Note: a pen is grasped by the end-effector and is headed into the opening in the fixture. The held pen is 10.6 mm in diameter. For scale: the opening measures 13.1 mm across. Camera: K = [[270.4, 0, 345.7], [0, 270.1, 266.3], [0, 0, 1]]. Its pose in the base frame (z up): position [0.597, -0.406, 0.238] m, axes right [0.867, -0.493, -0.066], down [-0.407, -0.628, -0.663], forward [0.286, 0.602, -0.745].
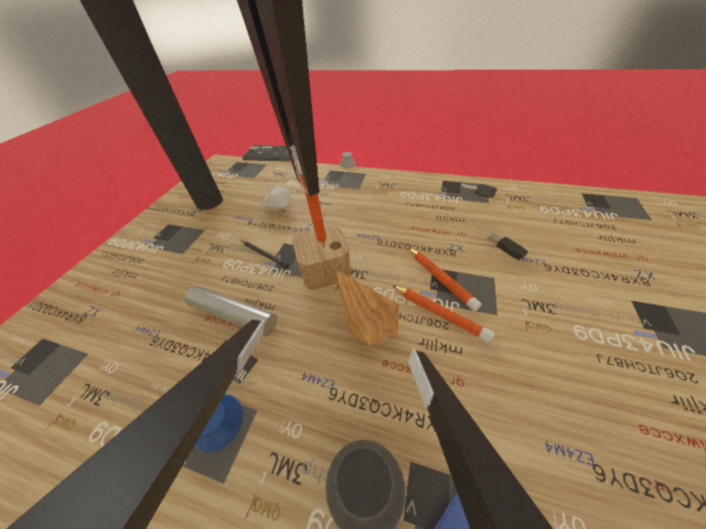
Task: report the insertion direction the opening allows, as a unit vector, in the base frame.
[0.00, 0.00, -1.00]
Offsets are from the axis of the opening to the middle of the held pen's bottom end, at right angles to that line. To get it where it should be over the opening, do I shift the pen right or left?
right
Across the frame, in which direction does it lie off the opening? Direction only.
left
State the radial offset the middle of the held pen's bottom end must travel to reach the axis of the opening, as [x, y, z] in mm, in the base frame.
[12.3, -3.2, 0.0]
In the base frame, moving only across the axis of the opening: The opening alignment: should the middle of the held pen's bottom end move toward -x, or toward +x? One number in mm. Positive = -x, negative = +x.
-12
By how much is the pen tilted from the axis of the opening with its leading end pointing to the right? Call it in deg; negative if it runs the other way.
+1
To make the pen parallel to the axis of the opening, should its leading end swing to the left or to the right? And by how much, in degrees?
left, 1°
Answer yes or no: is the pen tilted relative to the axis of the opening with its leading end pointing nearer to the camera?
no
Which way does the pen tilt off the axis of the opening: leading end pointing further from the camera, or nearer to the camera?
further
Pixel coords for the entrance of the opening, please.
(335, 245)
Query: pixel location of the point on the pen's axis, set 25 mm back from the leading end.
(320, 231)
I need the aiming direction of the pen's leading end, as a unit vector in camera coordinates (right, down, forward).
[0.07, 0.57, 0.82]
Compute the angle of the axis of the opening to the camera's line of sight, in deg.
47°
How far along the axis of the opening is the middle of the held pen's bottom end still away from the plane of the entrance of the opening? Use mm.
1 mm
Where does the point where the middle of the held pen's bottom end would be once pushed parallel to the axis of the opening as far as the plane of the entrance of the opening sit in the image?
(323, 248)
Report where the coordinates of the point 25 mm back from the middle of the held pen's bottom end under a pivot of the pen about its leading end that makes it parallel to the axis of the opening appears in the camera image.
(320, 229)
